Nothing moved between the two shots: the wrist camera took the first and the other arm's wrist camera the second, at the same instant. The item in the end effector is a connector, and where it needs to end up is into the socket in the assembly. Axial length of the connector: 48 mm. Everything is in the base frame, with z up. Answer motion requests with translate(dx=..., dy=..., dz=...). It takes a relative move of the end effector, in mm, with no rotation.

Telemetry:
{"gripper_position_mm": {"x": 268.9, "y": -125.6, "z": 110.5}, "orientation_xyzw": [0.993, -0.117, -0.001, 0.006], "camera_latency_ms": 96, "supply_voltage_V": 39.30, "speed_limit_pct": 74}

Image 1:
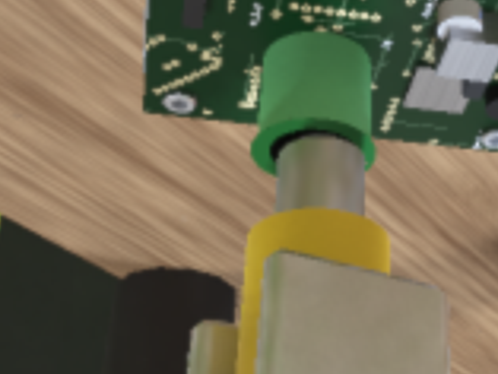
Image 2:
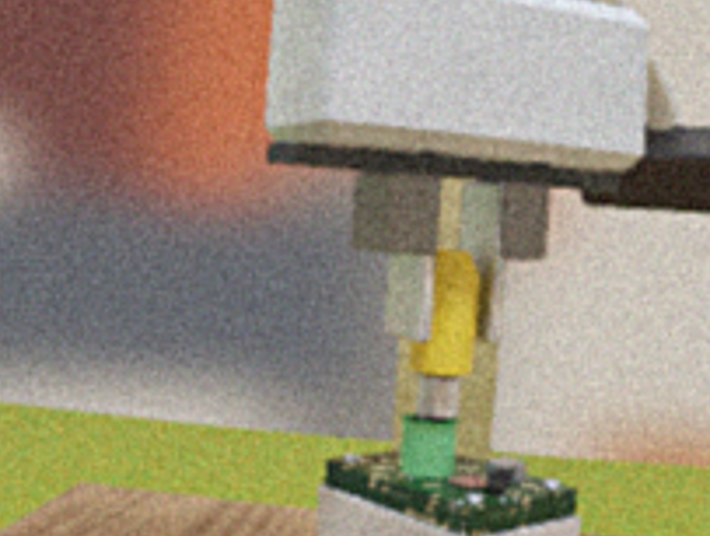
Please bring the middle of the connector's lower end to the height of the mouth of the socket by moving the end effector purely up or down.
translate(dx=0.0, dy=0.0, dz=-0.2)
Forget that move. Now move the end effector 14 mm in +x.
translate(dx=14.0, dy=0.0, dz=0.0)
